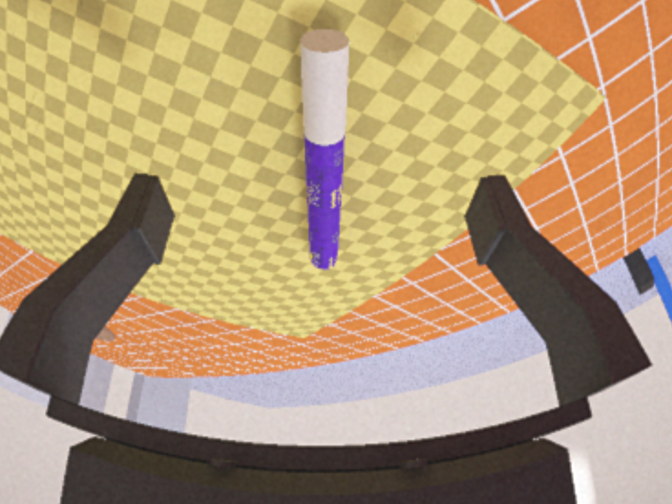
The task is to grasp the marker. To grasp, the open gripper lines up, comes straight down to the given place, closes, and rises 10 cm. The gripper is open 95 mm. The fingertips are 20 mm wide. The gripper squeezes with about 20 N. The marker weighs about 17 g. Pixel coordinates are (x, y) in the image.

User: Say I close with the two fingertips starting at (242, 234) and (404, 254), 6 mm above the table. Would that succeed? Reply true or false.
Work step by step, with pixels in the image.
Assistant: Way in: clear.
The fingers overlap it by 10 mm from their tips.
Width at the pads: 20 mm
Once gripped, the pads press on it head-on.
Weight: about 17 g
Center of mass: (324, 180), 62 mm horizontally from the middle of where it's gripped
The pads can hold that.
Answer: true
